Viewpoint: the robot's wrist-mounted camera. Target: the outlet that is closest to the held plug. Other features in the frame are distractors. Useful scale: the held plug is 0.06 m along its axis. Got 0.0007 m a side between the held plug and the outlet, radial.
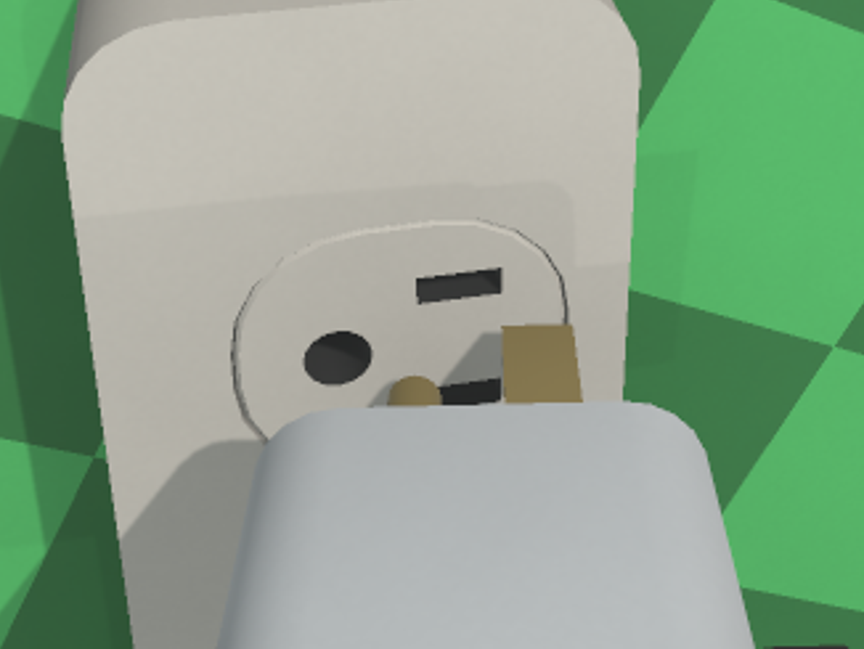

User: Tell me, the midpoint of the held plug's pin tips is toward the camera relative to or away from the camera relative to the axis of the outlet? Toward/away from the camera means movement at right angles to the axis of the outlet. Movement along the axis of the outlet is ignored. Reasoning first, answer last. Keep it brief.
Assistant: Tip at (480, 393), outlet at (403, 349)
Gap along the axis ≈ 2.8 mm
Pushed straight in, it lands at (474, 371)
Its miss has a component of 39.4 px away from the camera
Scale that way ≈ 8.39 px/mm
Offset = 39.4 / 8.39 = 4.7 mm
Final answer: away
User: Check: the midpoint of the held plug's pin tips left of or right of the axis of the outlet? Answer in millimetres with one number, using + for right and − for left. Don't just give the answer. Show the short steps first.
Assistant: Tip at (480, 393), outlet at (403, 349)
Gap along the axis ≈ 2.8 mm
Pushed straight in, it lands at (474, 371)
Its miss has a component of 64.6 px right
Scale that way ≈ 11.12 px/mm
Offset = 64.6 / 11.12 = 5.8 mm
Final answer: 5.8
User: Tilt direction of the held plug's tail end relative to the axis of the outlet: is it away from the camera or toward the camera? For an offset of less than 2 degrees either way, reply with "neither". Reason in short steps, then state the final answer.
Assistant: If it were straight, the held plug would be seen about 45° from end-on
It's seen about 35° from end-on
Its tail end leans 45 - 35 = 10° toward the camera, so its tip points away from the camera
Final answer: toward
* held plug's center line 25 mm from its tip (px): (484, 605)
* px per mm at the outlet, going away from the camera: 8.5
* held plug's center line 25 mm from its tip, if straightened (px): (542, 642)
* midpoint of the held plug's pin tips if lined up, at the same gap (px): (408, 371)
